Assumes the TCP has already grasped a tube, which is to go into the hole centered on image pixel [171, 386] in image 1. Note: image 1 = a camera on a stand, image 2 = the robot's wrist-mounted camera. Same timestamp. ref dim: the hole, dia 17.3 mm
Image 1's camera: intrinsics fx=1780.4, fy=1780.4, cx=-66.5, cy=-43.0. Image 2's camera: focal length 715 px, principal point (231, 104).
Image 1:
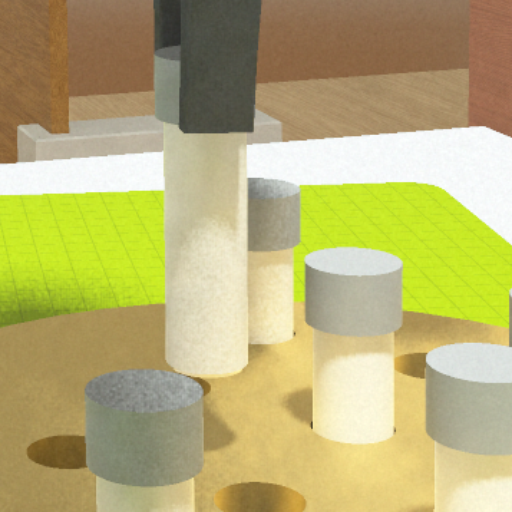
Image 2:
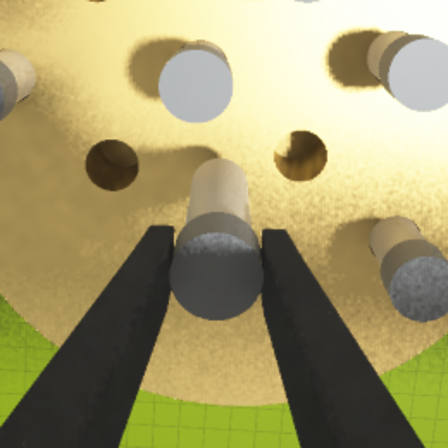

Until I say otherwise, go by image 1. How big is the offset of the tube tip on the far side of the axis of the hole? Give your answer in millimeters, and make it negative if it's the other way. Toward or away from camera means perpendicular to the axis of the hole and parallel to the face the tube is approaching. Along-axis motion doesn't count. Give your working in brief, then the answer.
Image 1: tip at (206, 364), hole at (171, 386)
Image 2: tip at (219, 183), hole at (112, 165)
Let g be the gap along the axis, d the offset away from image 1's camera, and s the offset to the right in image 1
s ≈ 7.4 mm
In image 1 it looks 4.5 mm out along the axis: 0.93 g + 0.36 d = 4.5
In image 2 it looks 30.4 mm across the axis (right is positive): -0.96 d - 0.29 s = 30.4
Solving: g = 18.0 mm, d = -33.9 mm
Answer: -33.9
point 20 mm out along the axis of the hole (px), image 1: (170, 300)
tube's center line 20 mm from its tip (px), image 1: (206, 269)
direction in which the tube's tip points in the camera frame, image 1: [0.03, 0.99, 0.13]
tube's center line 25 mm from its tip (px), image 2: (218, 212)
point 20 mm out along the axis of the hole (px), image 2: (101, 184)
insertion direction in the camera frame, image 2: [-0.01, -0.20, 0.98]
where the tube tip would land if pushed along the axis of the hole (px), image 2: (220, 167)
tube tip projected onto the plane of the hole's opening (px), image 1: (207, 448)

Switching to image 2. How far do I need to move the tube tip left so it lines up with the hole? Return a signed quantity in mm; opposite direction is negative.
33.4
